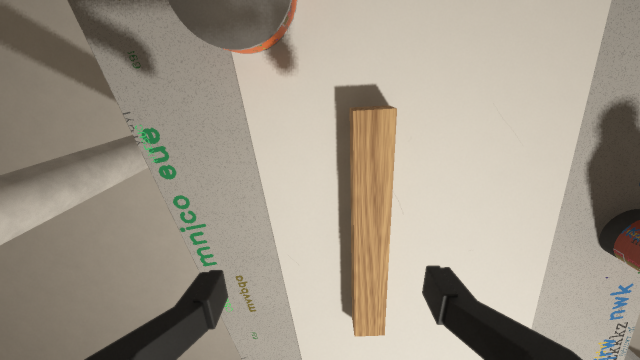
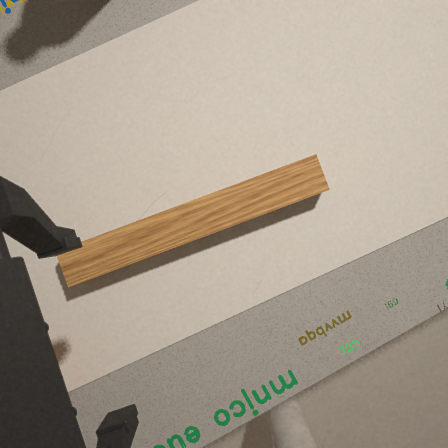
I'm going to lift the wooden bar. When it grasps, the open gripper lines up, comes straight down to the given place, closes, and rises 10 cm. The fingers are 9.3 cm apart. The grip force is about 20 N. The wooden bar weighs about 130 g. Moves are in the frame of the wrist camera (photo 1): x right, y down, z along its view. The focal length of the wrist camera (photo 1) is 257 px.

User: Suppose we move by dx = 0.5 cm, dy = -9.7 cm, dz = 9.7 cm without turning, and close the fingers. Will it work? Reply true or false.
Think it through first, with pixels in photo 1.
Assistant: Open fingertips: (274, 123) and (384, 120)
Their height above the table: 1.5 cm
Way in: a finger hits the wooden bar at (394, 112).
Answer: false
